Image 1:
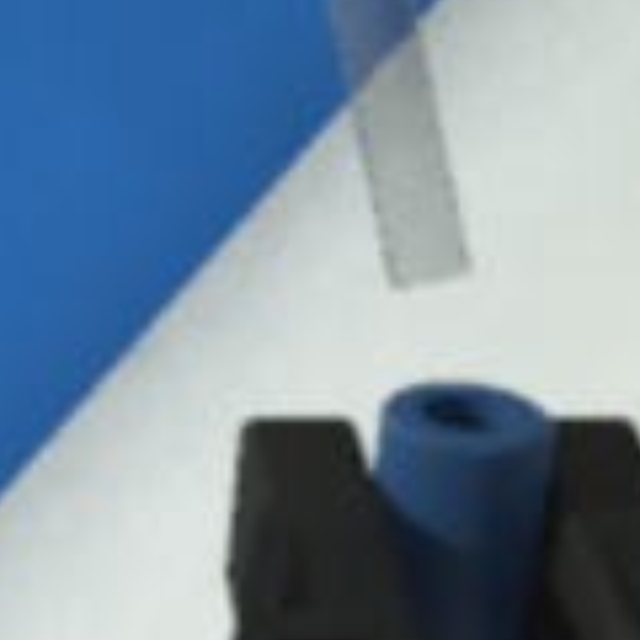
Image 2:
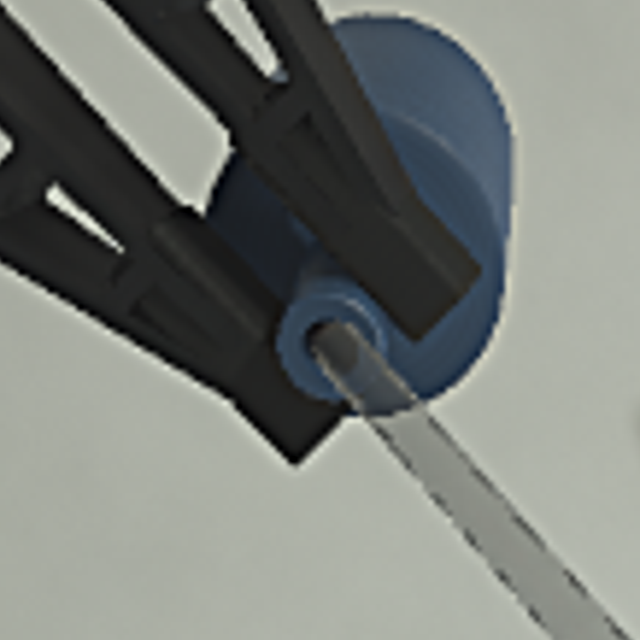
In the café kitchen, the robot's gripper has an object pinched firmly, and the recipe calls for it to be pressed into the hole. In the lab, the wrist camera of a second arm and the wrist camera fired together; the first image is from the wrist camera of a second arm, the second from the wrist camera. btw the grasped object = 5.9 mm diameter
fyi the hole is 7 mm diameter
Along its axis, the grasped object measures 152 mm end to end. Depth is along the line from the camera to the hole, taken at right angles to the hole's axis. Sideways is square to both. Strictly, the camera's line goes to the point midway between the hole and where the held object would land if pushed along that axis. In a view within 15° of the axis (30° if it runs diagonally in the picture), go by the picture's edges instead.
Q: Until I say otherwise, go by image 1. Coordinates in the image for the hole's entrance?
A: (466,412)
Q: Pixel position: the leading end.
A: (432,282)
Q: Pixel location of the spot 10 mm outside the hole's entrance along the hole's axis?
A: (483,287)
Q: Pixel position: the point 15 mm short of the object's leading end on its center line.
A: (387,78)
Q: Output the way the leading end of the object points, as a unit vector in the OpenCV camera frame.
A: [0.21, 0.98, -0.01]
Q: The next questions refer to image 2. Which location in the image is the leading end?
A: (336,346)
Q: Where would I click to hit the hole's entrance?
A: (330,349)
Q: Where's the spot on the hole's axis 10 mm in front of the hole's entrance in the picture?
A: (322,376)
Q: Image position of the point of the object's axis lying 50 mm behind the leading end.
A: (530,570)
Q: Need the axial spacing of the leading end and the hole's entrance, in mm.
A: 11 mm
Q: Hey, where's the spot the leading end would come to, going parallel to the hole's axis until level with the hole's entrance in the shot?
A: (344,317)
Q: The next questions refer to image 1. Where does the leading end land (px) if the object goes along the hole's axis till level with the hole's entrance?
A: (416,419)
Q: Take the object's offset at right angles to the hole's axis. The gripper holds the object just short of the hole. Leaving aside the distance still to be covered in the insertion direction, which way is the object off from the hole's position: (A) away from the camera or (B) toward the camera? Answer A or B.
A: B
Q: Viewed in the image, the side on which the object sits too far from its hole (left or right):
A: Left
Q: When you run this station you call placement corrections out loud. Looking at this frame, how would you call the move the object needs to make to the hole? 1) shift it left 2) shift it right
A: 2
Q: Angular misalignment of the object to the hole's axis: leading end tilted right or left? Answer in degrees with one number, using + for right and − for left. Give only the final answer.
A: +19
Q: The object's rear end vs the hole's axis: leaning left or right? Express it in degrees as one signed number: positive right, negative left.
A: -19
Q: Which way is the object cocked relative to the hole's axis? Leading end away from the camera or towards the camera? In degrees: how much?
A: towards, 22°
